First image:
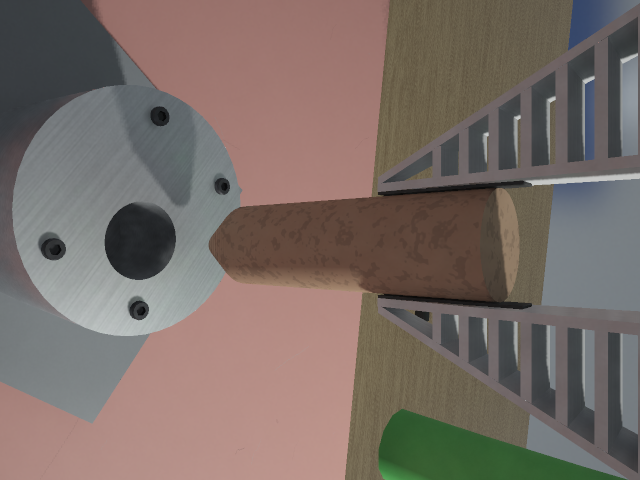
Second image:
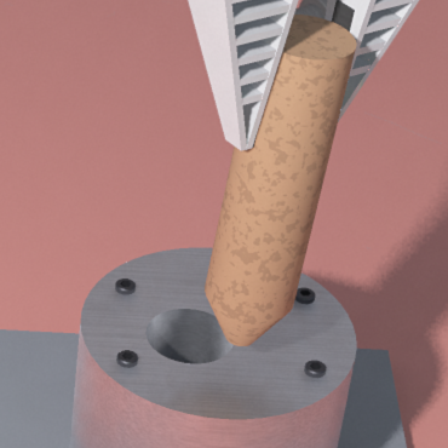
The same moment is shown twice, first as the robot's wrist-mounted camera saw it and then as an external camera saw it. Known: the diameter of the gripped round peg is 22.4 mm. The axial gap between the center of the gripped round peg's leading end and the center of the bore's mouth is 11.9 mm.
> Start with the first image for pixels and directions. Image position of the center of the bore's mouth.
(142, 240)

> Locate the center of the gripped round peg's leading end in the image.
(217, 245)

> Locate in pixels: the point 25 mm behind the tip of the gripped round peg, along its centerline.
(276, 245)

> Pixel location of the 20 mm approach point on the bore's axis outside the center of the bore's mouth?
(183, 247)

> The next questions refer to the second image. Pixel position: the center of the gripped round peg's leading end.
(239, 338)

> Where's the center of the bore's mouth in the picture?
(189, 335)

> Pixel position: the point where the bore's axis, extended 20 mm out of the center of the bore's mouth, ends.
(197, 275)

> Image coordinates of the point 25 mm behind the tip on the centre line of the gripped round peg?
(257, 256)

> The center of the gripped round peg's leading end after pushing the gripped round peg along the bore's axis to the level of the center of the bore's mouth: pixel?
(234, 374)

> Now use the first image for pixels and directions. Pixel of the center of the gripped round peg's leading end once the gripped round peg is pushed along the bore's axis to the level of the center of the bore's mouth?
(193, 241)

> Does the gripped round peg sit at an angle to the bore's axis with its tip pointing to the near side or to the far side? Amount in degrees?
0.9° to the far side

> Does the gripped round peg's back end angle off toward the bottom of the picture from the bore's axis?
no

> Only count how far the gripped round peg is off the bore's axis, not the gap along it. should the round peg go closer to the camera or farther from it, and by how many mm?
closer to the camera, 18 mm
